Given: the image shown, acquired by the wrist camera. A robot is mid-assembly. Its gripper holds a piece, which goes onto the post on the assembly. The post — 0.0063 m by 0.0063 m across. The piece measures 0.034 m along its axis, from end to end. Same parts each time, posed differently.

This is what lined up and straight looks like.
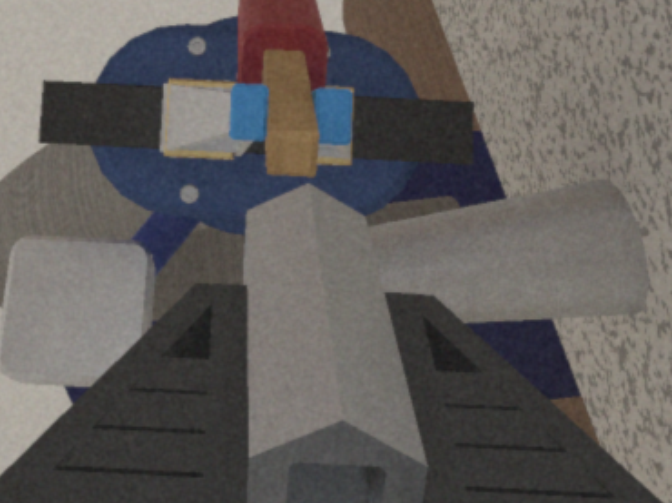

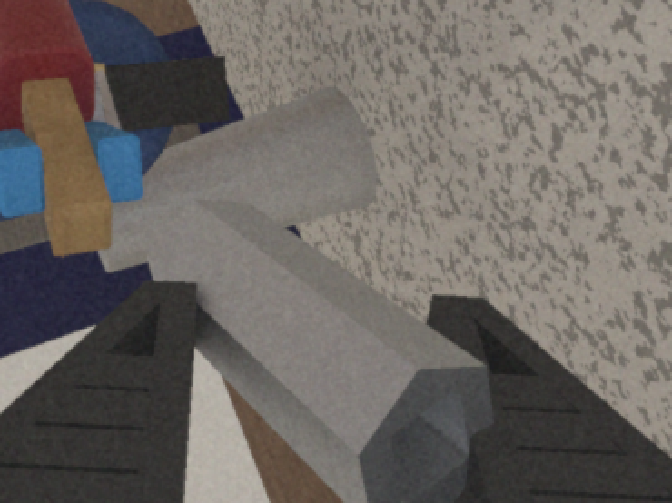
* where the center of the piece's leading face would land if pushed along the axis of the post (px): (186, 217)

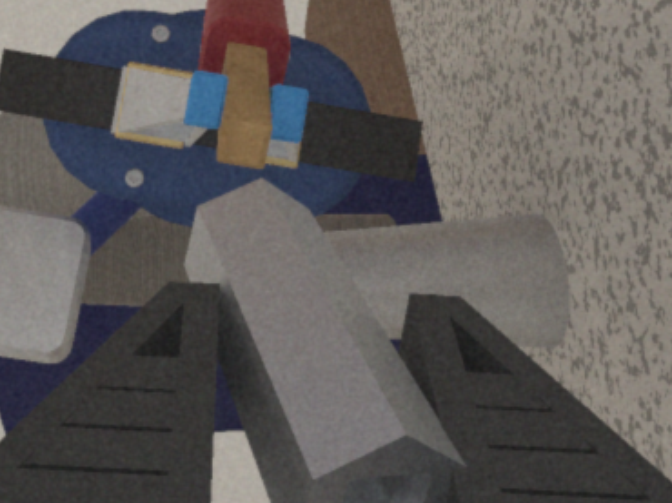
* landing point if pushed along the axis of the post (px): (245, 138)

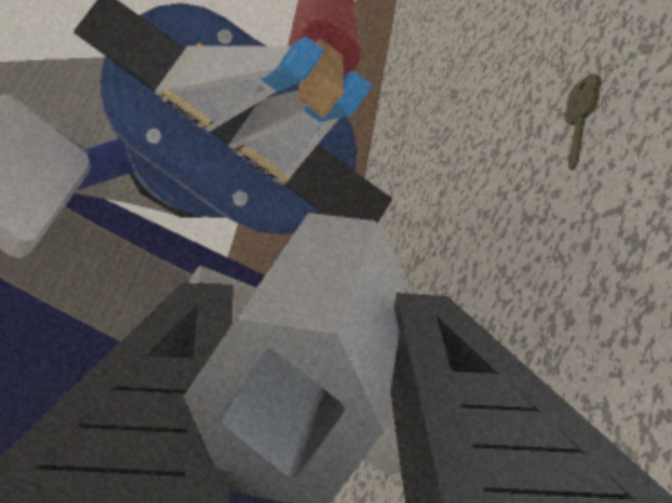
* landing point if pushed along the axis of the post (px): (336, 95)
